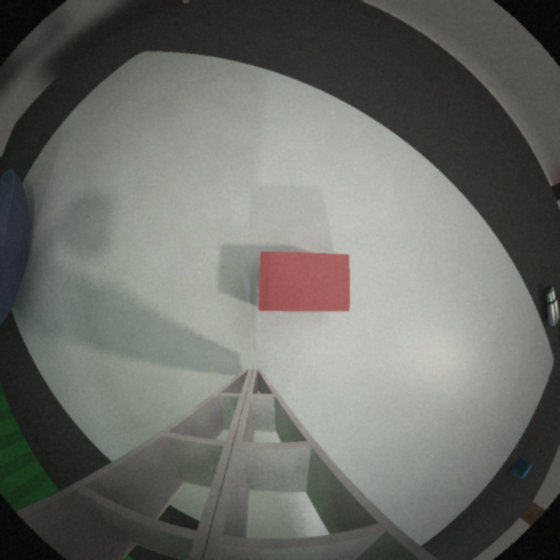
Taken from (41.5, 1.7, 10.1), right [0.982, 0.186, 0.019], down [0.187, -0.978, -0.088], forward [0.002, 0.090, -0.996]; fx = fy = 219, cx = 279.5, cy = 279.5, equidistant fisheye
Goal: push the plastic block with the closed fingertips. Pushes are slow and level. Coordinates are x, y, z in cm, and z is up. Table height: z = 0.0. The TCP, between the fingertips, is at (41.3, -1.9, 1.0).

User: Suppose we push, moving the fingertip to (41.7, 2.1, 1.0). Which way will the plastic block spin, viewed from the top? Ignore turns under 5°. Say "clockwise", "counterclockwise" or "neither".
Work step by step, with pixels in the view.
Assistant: The push goes from (253, 379) to (280, 291).
In the view, it goes mostly up.
The center of mass is at (302, 283).
The push's line passes left of the center of mass.
Pushing up, left of the center of mass, turns it clockwise.
Answer: clockwise

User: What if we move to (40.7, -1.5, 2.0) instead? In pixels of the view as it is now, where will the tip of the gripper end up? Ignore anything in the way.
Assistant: (237, 375)
